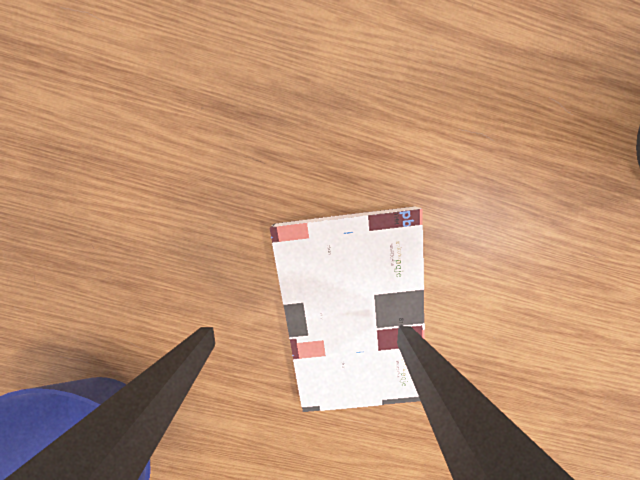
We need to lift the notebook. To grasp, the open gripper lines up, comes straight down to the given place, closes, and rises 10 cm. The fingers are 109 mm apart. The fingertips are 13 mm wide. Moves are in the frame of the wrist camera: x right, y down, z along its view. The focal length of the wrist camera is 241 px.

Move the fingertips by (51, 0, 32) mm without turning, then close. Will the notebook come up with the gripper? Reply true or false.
false

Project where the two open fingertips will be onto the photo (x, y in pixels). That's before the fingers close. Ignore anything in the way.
(303, 317) and (453, 316)

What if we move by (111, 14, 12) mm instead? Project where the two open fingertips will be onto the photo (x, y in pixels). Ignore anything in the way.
(394, 349) and (564, 348)

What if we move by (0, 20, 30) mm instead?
(232, 347) and (384, 346)
